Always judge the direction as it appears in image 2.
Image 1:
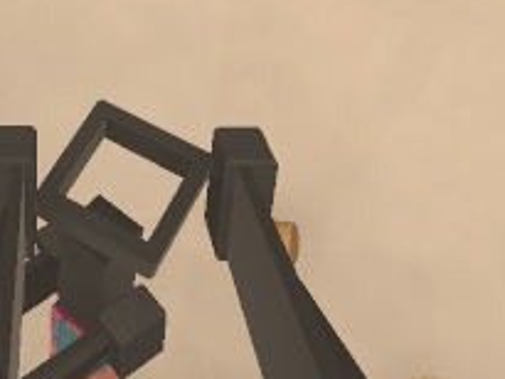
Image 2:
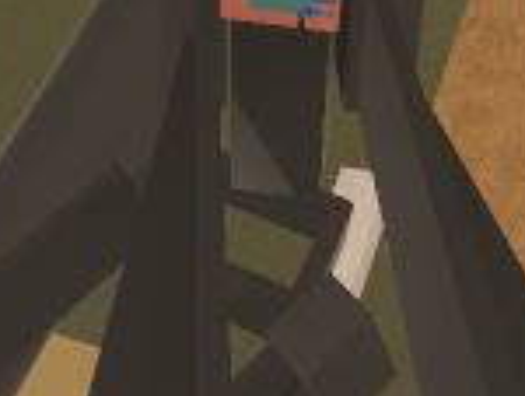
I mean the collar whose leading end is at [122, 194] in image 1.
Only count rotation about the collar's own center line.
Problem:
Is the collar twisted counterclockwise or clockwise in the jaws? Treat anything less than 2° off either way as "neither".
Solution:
Counterclockwise
